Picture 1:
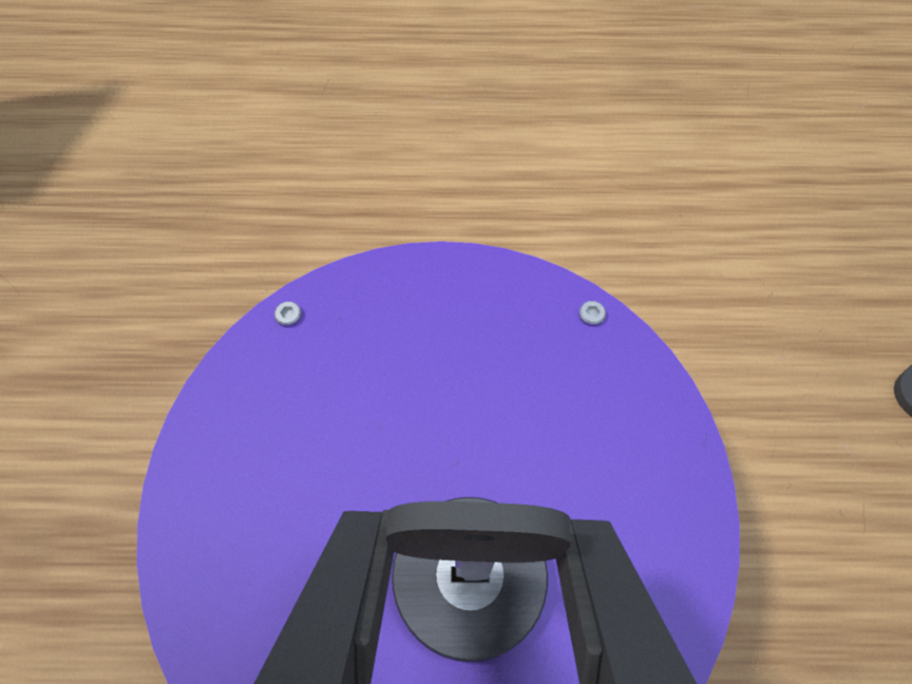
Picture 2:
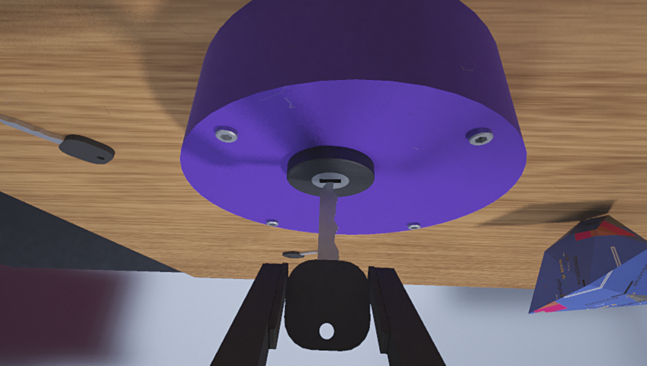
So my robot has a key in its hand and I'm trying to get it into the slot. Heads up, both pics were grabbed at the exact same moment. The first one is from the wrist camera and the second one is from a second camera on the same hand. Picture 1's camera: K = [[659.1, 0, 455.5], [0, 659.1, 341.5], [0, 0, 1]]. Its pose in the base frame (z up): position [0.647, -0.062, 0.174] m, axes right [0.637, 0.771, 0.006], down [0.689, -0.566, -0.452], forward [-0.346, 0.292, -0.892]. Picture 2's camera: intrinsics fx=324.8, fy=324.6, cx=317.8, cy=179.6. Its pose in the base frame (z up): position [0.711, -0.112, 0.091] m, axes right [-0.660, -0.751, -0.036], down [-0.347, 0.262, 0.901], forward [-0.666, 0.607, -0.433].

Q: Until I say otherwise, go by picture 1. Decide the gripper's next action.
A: Twist the key 2° counterclockwise, as seen from its back end. Then push it straight in.

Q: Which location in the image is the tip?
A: (470, 573)

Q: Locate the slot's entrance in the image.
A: (470, 574)

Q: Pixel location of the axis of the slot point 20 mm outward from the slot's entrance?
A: (473, 557)

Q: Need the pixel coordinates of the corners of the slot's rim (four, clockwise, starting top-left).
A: (450, 566), (489, 565), (489, 582), (450, 583)

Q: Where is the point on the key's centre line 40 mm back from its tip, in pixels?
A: (477, 532)

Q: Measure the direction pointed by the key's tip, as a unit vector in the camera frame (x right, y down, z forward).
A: [-0.01, 0.45, 0.89]

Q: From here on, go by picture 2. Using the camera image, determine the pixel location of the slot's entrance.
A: (330, 180)

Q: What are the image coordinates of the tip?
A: (330, 183)

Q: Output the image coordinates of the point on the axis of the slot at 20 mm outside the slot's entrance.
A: (328, 238)

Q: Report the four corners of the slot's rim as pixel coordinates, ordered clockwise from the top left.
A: (319, 178), (341, 179), (341, 183), (319, 182)

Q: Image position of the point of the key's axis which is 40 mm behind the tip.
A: (327, 311)

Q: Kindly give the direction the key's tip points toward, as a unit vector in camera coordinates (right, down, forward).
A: [0.04, -0.90, 0.43]

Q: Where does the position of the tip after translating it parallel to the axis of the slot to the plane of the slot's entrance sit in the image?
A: (330, 180)

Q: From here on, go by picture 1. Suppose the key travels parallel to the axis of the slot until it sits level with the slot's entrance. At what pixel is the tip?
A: (470, 574)
